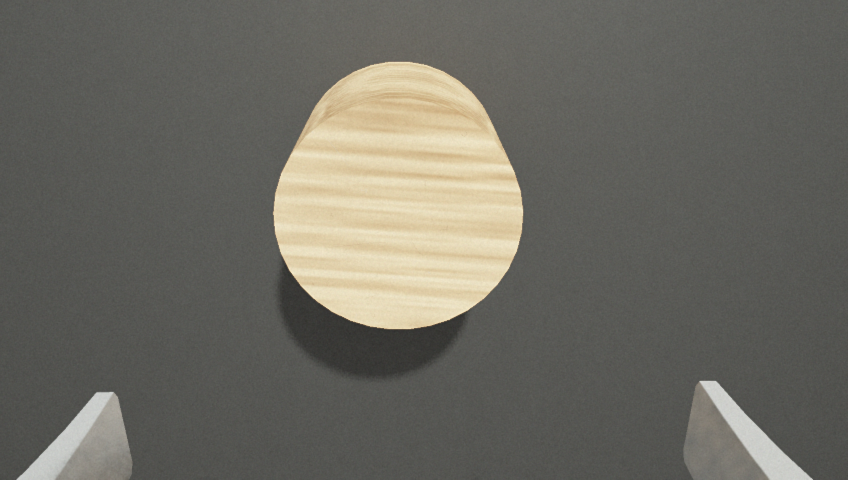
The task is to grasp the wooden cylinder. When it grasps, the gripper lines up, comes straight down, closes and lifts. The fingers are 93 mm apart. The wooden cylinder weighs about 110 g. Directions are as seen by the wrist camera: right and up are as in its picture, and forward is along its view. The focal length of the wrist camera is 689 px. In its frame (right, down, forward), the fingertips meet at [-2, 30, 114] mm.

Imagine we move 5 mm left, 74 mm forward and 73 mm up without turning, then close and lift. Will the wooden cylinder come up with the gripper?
No.

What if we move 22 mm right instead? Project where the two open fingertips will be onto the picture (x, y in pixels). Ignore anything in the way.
[257, 430] and [819, 418]
